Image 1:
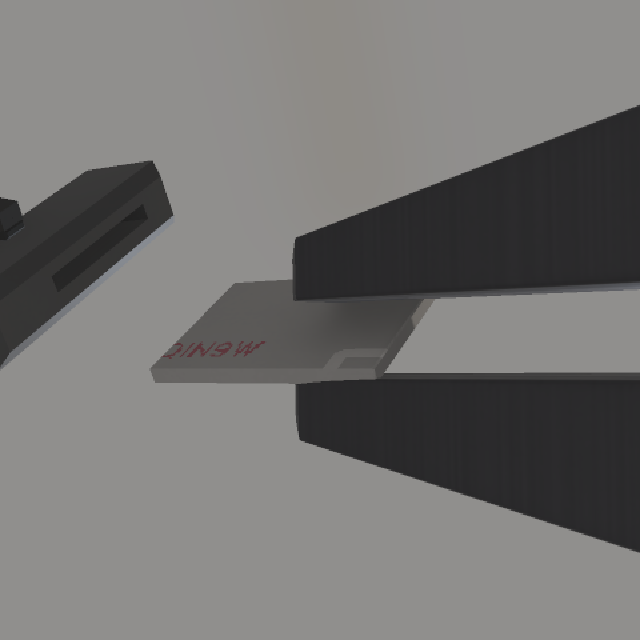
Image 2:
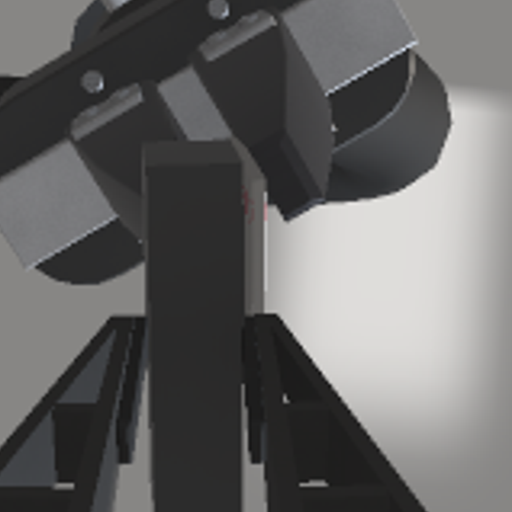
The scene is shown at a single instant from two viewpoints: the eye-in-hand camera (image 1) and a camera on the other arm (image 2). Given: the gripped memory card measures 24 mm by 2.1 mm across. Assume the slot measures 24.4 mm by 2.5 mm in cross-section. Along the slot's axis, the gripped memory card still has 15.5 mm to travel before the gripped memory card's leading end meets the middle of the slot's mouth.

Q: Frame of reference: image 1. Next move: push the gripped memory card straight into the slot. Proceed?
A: Not yet. Move the gripped memory card 12.9 mm toward the top of the picture. Then slide it straight in.
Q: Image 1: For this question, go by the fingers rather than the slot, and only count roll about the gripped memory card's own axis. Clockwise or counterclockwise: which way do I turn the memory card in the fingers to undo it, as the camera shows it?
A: clockwise
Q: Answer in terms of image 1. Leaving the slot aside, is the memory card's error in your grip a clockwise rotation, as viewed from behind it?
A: No
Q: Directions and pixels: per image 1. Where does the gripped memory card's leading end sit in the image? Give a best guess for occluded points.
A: (195, 329)
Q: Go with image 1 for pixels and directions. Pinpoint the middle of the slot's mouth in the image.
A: (102, 245)
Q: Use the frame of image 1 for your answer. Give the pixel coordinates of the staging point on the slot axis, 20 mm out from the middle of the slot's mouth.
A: (216, 234)
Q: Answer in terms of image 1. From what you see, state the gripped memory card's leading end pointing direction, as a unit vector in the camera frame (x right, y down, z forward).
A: [-0.80, 0.01, 0.60]
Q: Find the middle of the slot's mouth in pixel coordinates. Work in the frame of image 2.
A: (185, 336)
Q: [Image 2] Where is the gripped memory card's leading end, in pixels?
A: (258, 260)
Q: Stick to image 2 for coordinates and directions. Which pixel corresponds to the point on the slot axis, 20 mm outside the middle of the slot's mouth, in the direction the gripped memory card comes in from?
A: (175, 288)
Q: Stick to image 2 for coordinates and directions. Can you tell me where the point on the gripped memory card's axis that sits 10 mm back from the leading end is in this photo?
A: (249, 240)
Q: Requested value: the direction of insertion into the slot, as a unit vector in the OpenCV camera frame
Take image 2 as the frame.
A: [0.06, 0.25, -0.97]
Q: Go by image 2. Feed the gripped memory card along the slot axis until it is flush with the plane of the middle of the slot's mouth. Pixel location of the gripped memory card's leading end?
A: (274, 295)
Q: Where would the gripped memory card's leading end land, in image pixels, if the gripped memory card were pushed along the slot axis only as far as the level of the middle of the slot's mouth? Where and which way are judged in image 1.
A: (109, 332)
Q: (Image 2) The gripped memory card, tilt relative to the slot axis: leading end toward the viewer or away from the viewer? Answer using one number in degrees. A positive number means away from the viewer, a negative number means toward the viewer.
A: 1
